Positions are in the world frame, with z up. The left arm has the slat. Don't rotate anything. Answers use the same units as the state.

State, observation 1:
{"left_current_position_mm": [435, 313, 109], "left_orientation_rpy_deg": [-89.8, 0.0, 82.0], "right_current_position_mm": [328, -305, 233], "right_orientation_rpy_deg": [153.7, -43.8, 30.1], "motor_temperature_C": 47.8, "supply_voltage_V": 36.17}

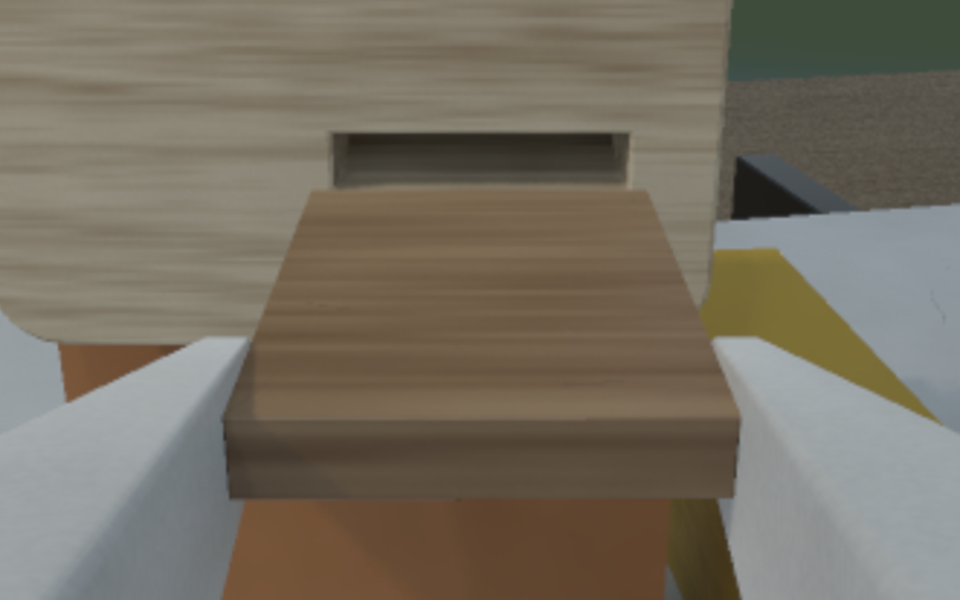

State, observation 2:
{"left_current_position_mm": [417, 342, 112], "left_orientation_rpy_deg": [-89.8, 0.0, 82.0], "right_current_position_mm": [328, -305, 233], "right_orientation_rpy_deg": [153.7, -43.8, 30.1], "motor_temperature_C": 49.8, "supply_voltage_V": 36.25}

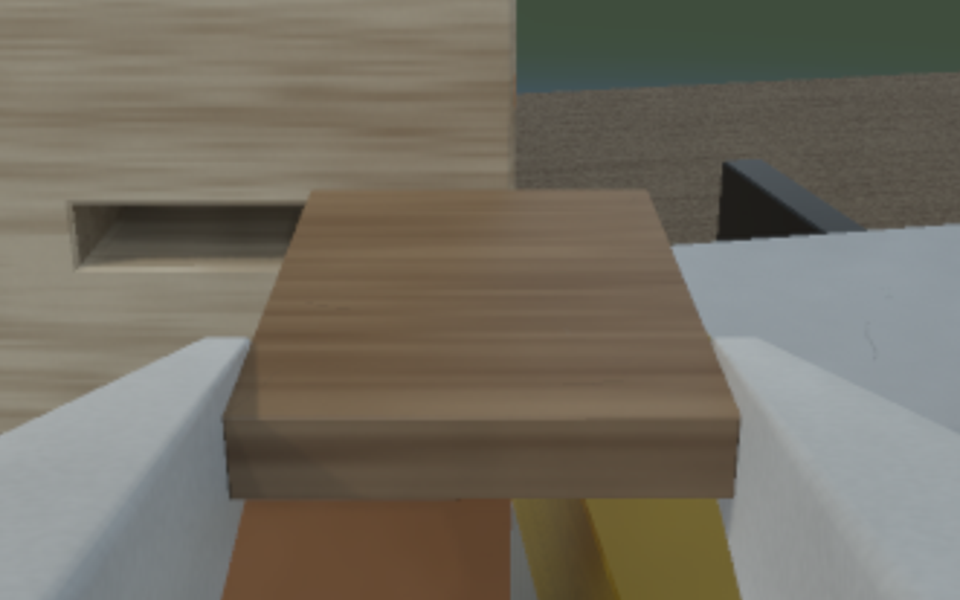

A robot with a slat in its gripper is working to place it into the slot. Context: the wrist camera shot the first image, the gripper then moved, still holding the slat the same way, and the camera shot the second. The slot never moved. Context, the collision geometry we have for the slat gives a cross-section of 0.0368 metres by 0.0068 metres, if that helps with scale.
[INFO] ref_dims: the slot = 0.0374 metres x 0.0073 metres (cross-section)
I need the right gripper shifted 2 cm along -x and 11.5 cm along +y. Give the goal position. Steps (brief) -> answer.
Now at [328, -305, 233]
Move by [-20, 115, 0]
x: 328 - 20 = 308
y: -305 + 115 = -190
z: 233 + 0 = 233
=> [308, -190, 233]

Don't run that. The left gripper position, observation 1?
[435, 313, 109]

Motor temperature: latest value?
49.8 C
